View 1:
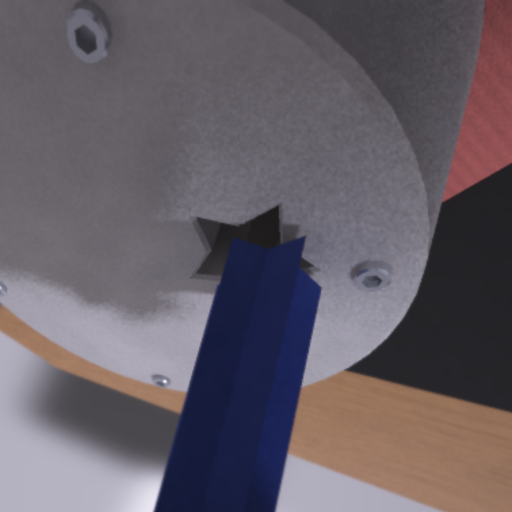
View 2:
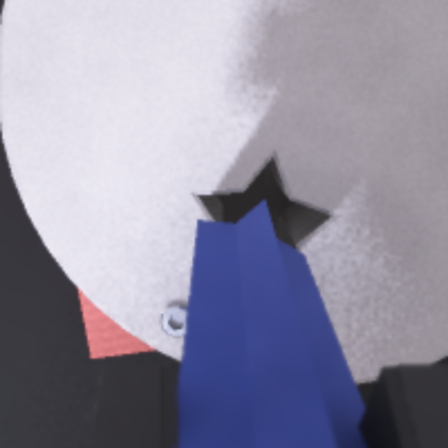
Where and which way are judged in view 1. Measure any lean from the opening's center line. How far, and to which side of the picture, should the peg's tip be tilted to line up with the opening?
3° to the right
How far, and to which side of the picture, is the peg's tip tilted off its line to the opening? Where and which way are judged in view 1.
3° to the left
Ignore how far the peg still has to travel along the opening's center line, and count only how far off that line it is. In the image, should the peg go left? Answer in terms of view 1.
Yes
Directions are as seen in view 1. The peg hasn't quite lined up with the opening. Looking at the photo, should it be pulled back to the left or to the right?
It should be pulled back to the left.
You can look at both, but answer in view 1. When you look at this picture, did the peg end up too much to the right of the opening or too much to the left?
right
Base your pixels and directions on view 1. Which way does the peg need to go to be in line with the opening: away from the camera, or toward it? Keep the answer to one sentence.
It needs to go away from the camera.
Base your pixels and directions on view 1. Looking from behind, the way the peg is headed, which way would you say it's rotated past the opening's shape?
Clockwise.
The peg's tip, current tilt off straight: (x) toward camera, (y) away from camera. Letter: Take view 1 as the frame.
y
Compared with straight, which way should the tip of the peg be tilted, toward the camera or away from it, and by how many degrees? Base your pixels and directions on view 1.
Toward the camera, 5°
